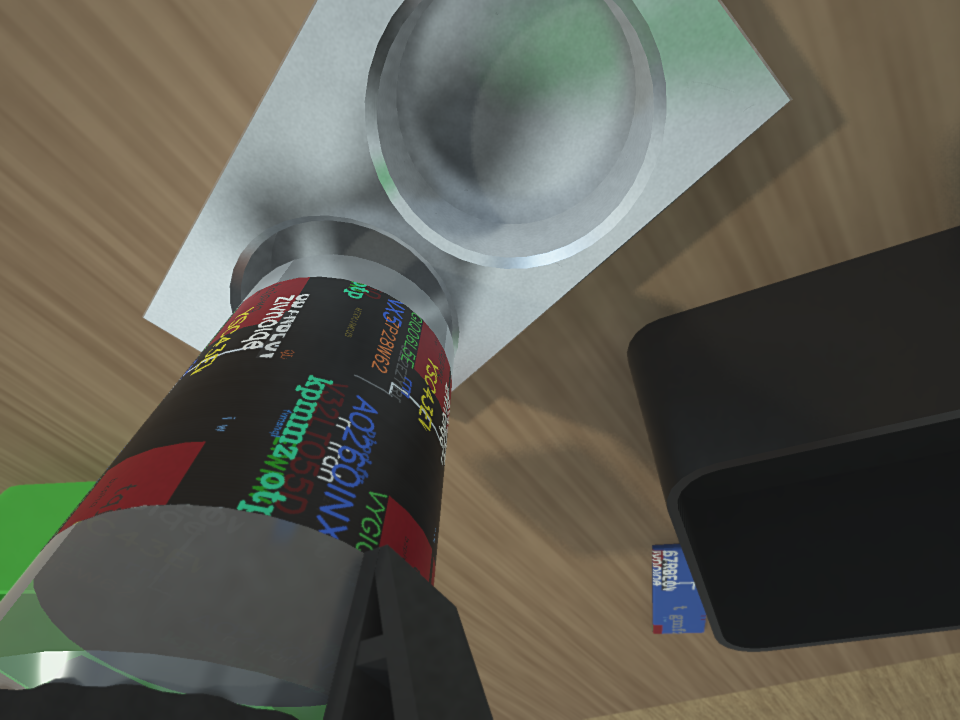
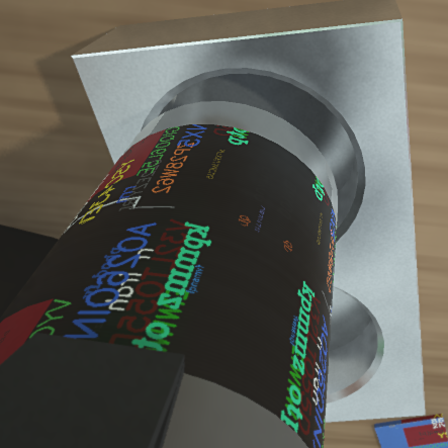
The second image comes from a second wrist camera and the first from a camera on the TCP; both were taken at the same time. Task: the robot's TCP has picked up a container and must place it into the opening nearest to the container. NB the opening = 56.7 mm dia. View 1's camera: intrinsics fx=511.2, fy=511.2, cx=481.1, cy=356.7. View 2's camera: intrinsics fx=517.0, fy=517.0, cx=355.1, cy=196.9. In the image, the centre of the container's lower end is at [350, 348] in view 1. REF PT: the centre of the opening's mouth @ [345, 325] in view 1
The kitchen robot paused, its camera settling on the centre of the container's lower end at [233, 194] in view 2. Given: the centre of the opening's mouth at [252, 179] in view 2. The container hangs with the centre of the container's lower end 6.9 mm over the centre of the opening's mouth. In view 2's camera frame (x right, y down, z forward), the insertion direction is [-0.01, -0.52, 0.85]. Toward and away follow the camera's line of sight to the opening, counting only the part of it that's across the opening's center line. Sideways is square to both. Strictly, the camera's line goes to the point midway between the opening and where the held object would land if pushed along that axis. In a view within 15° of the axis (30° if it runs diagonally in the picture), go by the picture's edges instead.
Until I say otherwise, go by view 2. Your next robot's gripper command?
Swing the container's tail end 4 deg closer to the camera, pivoting on its leading end. Move the container 3.2 mm right and 1.9 mm closer to the camera. Then push it straight in.
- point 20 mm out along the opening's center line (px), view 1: [321, 372]
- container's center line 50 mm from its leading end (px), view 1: [288, 506]
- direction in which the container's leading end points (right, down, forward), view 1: [0.01, -0.57, 0.82]
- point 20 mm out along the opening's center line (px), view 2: [238, 221]
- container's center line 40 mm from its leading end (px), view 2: [191, 312]
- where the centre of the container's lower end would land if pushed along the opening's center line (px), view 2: [238, 181]
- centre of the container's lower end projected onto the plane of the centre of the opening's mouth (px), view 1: [357, 333]
